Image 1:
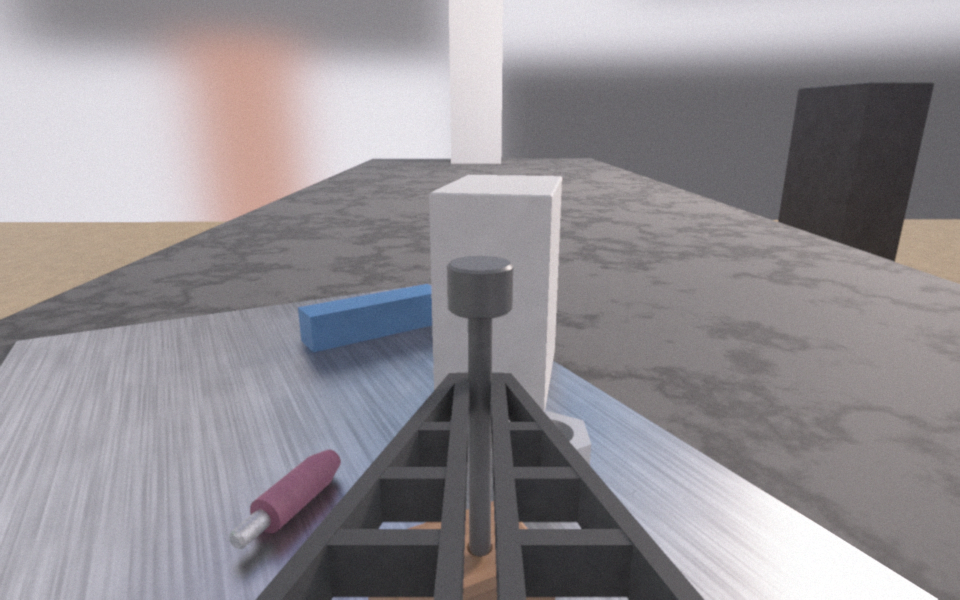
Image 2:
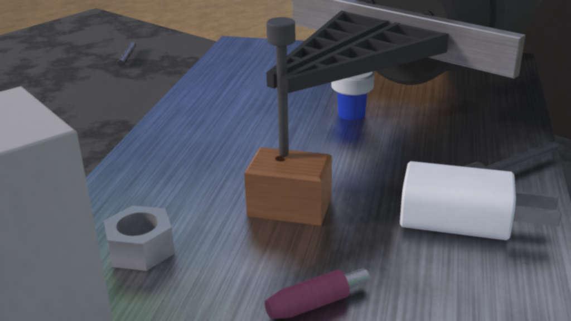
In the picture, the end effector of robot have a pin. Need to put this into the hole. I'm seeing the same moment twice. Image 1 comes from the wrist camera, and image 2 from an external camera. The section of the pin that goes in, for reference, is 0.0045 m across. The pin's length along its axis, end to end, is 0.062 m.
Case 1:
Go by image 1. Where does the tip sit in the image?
[480, 553]
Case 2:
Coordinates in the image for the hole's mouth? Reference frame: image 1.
[479, 547]
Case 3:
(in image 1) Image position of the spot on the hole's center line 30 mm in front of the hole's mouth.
[479, 421]
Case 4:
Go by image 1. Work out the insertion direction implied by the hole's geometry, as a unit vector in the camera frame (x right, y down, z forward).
[0.00, 0.95, 0.30]
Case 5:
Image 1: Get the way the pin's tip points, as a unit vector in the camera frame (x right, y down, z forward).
[0.00, 0.95, 0.30]
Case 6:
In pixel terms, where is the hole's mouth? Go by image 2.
[281, 158]
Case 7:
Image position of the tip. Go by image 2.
[284, 156]
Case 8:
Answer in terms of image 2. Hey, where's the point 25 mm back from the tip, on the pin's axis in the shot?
[282, 105]
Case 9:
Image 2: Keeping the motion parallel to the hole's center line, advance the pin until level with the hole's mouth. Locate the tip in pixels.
[284, 156]
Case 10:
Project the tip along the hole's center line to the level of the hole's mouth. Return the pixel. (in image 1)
[480, 554]
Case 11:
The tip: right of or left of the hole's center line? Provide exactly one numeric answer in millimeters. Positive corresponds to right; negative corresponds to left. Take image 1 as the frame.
0.1
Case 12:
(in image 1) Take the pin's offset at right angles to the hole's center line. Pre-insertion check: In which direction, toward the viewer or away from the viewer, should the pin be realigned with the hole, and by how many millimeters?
Away from the viewer, 2.1 mm
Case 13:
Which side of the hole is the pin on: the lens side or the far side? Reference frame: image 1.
the lens side
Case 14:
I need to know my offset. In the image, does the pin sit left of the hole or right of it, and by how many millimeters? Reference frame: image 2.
Right of it, 1.3 mm
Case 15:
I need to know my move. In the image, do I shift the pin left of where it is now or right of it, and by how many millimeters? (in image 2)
Left of it, 1.3 mm
